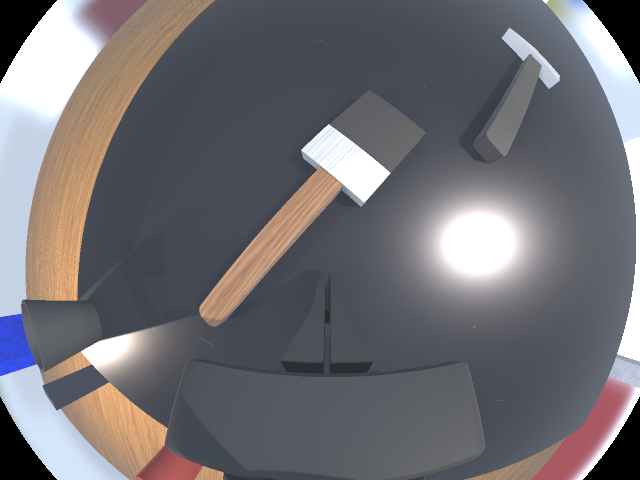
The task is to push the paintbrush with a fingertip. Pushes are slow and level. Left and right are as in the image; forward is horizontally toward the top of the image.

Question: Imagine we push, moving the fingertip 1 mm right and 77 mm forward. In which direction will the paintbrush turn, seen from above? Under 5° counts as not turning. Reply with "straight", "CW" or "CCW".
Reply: straight
